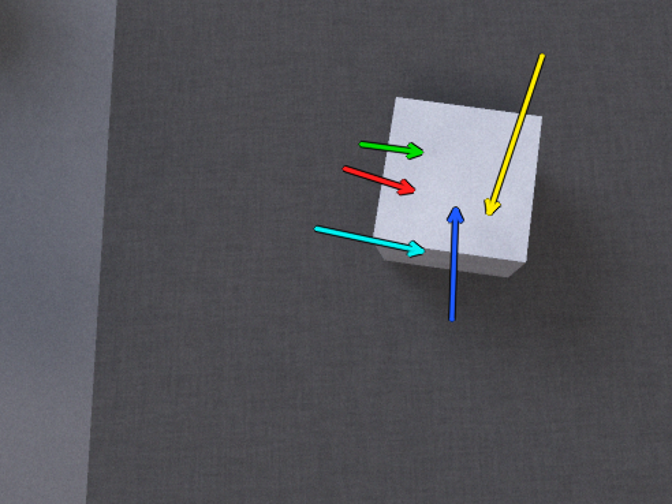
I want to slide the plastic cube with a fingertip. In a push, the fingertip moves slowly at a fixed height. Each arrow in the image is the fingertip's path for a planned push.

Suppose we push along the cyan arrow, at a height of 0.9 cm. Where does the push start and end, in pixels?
From (316, 228) to (421, 251)

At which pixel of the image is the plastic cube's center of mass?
(456, 194)

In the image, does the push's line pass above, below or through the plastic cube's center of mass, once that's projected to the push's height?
Below it

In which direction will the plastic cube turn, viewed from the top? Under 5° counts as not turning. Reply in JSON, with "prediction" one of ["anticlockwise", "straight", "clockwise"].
{"prediction": "anticlockwise"}
